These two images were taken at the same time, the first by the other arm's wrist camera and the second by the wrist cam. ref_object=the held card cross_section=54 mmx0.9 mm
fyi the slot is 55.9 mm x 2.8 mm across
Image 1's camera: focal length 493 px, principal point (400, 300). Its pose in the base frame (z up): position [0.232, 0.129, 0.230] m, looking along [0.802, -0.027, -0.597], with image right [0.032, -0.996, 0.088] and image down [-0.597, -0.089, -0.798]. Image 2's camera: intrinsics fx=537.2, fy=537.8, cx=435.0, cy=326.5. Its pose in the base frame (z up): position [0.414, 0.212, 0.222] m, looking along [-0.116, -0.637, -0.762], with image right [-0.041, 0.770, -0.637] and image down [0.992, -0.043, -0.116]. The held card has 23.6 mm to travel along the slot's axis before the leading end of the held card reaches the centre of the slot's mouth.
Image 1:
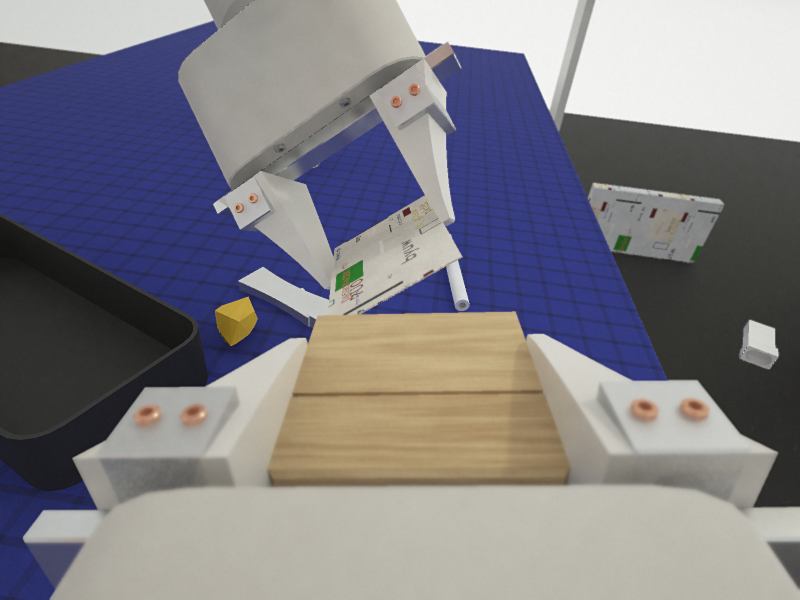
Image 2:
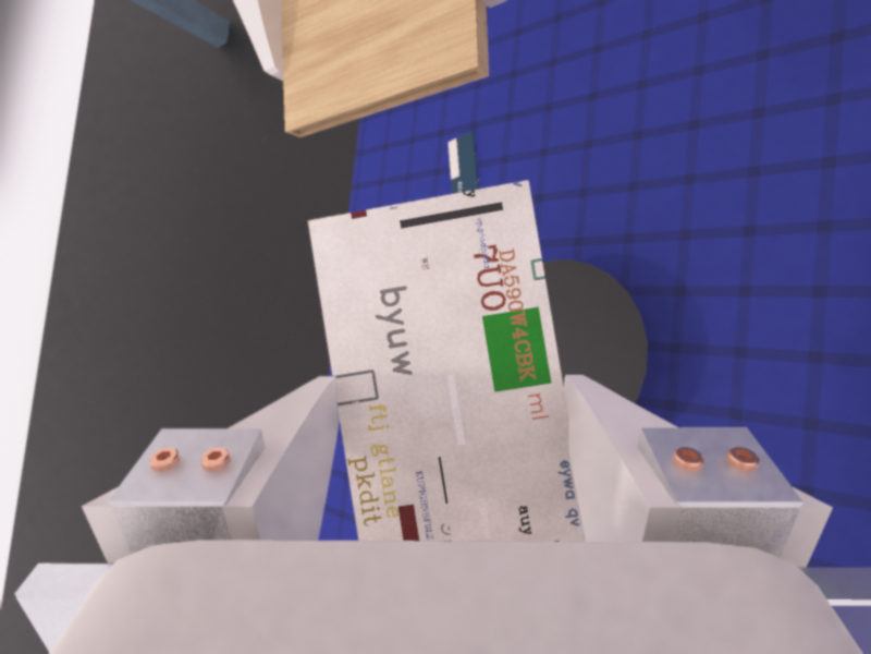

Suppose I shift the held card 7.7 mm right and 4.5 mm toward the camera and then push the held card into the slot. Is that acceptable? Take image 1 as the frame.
Not yet. Swing the held card's tail end 6 deg right and 4 deg toward the camera, pivoting on its leading end. Roll it 28 deg counterclockwise, as seen from its tail end. Then make that move, and push it straight in.

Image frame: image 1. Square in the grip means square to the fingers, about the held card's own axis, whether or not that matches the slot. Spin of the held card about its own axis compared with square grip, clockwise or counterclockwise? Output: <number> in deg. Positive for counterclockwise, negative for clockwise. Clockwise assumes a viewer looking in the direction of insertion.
3
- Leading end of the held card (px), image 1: (392, 295)
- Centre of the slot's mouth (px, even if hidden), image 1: (415, 321)
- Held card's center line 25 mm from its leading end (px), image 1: (388, 268)
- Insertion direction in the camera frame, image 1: [-0.02, 0.49, -0.87]
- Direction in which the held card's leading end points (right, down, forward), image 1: [0.08, 0.43, -0.90]
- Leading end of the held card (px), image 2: (416, 201)
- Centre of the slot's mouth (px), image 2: (376, 106)
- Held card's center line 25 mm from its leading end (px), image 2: (433, 303)
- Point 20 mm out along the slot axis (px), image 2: (379, 188)
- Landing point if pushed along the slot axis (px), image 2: (412, 103)
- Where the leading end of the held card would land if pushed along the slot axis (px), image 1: (389, 332)
